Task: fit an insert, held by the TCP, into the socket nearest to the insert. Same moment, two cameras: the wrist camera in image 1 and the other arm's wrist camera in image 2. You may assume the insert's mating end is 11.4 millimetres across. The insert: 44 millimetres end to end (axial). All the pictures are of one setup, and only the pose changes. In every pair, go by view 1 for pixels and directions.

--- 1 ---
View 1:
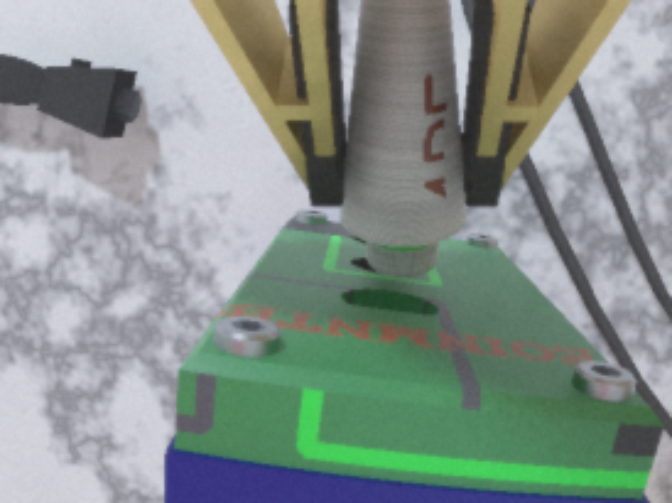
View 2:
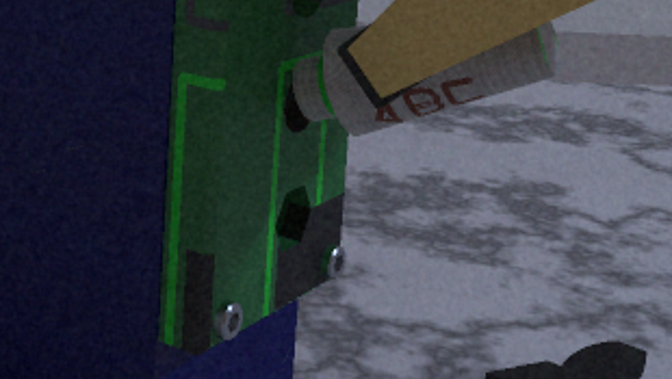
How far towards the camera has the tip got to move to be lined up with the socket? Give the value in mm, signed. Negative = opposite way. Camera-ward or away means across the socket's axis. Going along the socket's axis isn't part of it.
-2.9
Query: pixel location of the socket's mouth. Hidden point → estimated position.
[385, 266]
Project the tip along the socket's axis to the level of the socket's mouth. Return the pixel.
[400, 272]
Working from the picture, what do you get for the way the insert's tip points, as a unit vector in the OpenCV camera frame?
[0.00, 0.86, 0.52]

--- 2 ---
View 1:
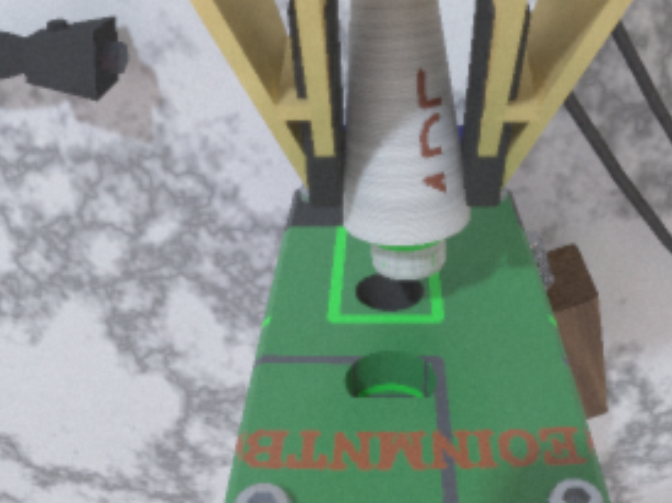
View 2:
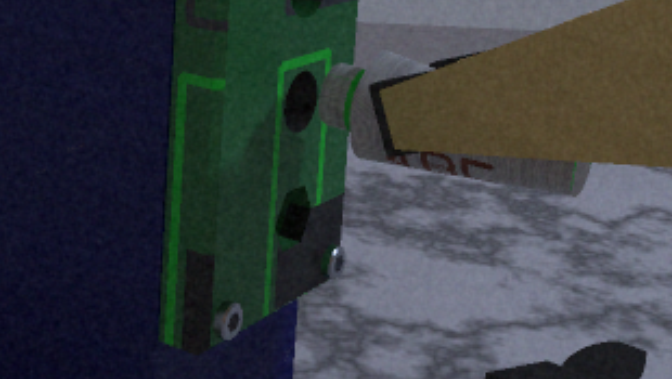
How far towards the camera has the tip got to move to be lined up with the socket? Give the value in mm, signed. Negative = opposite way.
-3.7
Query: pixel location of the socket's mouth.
[389, 290]
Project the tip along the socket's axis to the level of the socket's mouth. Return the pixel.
[408, 304]
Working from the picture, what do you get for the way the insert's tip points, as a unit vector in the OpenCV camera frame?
[0.06, 0.88, 0.46]
